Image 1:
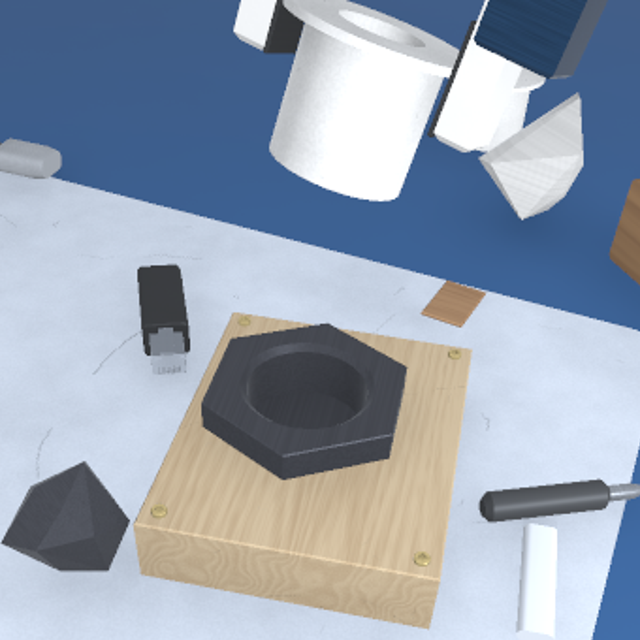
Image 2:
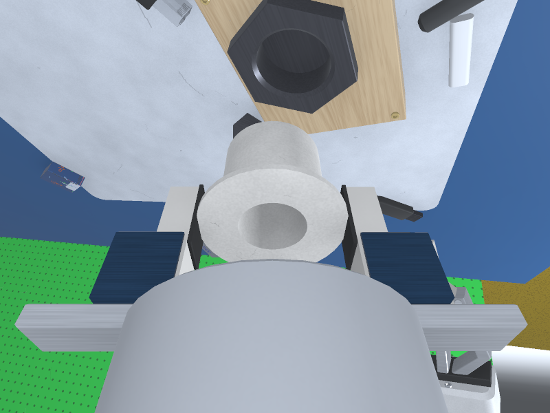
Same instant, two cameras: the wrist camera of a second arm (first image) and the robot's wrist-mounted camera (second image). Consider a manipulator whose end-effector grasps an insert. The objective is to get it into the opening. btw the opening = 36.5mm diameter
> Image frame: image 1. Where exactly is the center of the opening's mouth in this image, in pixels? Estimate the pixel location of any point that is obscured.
(307, 383)
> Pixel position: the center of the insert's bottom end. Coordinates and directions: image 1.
(335, 169)
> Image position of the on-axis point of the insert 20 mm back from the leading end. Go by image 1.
(362, 88)
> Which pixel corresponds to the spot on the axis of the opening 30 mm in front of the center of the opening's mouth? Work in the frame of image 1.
(311, 297)
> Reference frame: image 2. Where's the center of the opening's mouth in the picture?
(292, 67)
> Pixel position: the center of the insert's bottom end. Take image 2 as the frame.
(272, 161)
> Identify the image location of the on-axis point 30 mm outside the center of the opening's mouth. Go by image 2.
(284, 112)
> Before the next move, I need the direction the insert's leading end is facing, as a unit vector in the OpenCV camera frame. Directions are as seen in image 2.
[0.00, -0.70, 0.71]
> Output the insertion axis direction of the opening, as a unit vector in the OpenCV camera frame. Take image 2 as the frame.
[0.15, -0.86, 0.48]
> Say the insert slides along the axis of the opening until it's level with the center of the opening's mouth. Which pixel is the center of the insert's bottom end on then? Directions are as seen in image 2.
(293, 51)
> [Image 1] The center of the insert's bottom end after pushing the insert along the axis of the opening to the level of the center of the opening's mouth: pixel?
(322, 369)
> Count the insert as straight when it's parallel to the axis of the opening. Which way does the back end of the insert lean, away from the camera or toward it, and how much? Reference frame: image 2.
Toward the camera, 17 degrees.
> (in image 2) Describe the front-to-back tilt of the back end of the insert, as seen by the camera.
Leaning toward the camera
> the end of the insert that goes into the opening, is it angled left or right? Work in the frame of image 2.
left
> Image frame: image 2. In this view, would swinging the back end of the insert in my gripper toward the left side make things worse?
No
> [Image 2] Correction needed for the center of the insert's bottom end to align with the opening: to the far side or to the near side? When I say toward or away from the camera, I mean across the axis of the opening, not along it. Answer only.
Far side
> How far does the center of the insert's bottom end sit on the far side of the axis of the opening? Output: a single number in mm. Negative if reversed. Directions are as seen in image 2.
-8.5
